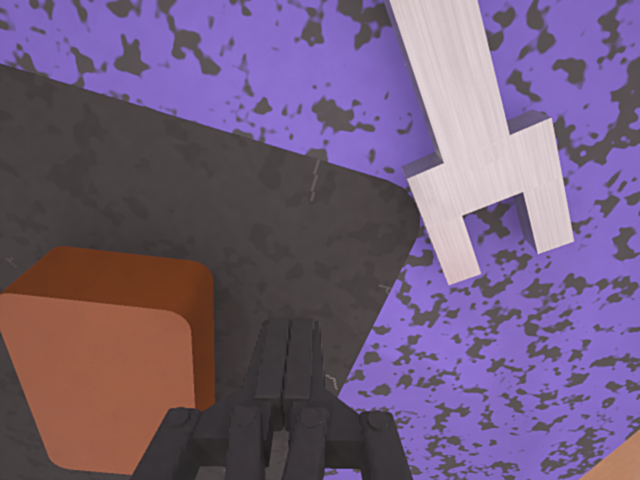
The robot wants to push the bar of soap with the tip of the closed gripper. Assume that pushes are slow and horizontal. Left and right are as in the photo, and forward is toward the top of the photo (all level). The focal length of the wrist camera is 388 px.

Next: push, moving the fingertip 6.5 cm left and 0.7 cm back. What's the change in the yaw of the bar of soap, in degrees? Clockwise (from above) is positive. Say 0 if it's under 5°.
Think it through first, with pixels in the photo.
The push goes from (291, 333) to (94, 347).
In the photo, it goes mostly left.
The center of mass is at (127, 372). Projected to the push's height, it's at (125, 376).
The push's line passes above the center of mass.
Pushing left, above the center of mass, turns it counterclockwise.
Answer: -38
